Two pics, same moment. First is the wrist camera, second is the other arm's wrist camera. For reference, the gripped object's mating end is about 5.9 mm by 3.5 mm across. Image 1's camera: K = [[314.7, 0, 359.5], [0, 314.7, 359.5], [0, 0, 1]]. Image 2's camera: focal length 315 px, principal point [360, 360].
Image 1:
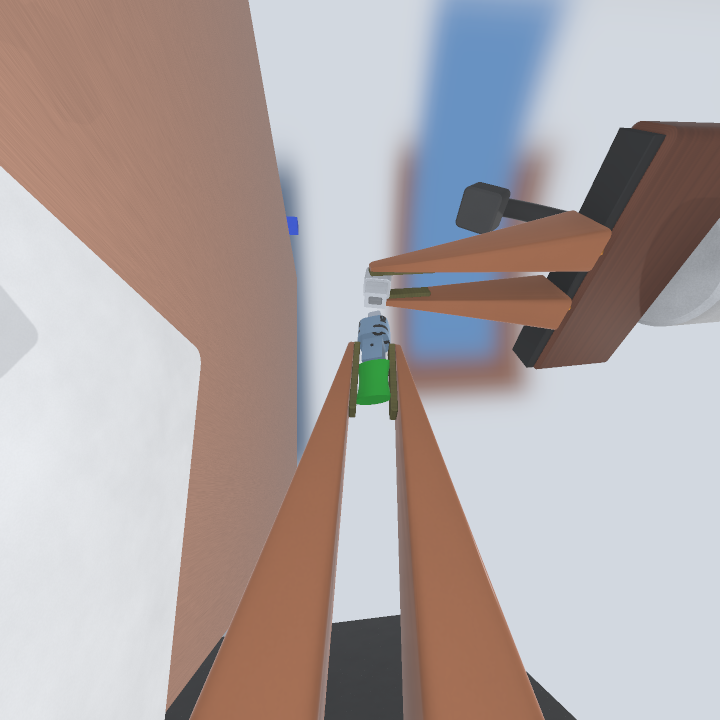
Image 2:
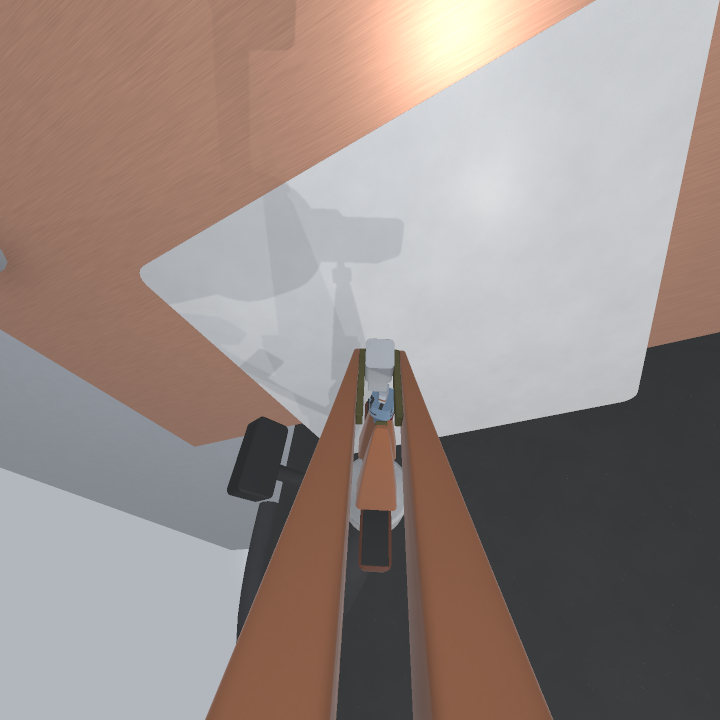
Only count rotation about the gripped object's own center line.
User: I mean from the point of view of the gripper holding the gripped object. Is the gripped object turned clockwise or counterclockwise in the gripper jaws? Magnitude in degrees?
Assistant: Counterclockwise, 18°

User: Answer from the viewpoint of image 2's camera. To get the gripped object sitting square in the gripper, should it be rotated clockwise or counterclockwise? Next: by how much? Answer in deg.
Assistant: Counterclockwise, 18°

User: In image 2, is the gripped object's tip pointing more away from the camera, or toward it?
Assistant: Toward

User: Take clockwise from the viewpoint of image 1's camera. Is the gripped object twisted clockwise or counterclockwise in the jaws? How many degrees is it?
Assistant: Counterclockwise, 18°
